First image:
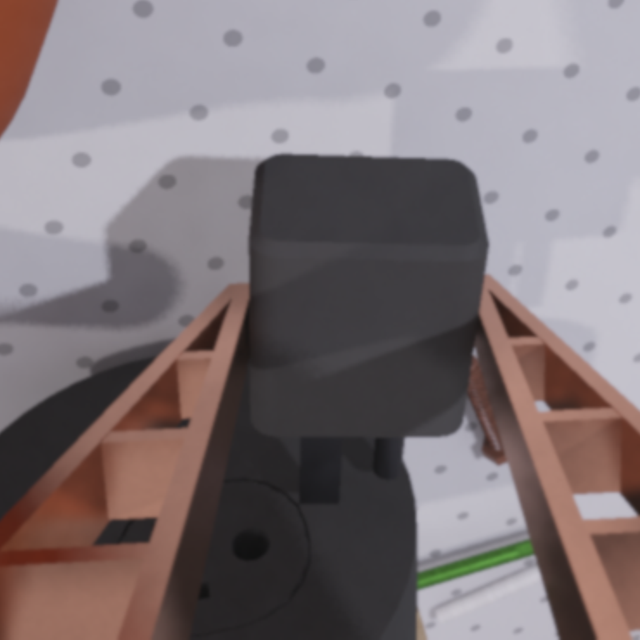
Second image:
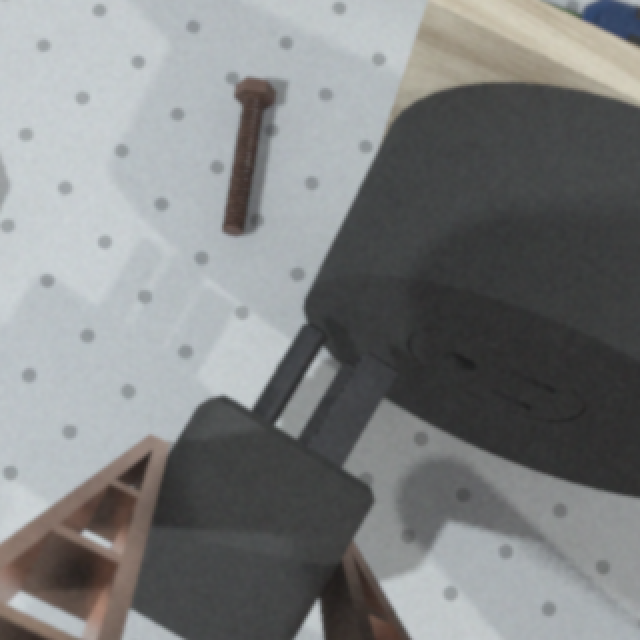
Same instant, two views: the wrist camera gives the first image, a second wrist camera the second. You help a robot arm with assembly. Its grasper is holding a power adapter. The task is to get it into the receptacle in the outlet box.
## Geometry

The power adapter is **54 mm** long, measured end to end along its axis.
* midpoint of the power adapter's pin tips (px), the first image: (350, 470)
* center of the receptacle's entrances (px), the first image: (213, 552)
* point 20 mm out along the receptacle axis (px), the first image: (197, 471)
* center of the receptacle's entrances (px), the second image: (493, 377)
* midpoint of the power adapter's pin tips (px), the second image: (345, 348)
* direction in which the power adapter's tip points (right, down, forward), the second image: [0.51, -0.85, 0.11]
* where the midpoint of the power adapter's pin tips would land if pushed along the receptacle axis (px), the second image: (356, 325)
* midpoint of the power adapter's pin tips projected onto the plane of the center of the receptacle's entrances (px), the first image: (351, 487)
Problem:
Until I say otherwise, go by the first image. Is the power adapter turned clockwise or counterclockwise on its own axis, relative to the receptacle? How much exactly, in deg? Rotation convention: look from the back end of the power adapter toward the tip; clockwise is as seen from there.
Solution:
11° clockwise
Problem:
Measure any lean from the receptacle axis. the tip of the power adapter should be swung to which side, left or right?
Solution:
right
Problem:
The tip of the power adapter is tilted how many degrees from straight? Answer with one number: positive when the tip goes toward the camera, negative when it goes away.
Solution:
+2°
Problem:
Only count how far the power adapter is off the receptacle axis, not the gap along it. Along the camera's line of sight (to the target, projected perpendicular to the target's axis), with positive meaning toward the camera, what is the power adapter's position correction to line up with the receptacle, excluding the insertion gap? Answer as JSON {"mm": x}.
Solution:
{"mm": 8.1}
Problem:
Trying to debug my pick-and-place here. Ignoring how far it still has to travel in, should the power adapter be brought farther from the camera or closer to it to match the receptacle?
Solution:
Closer
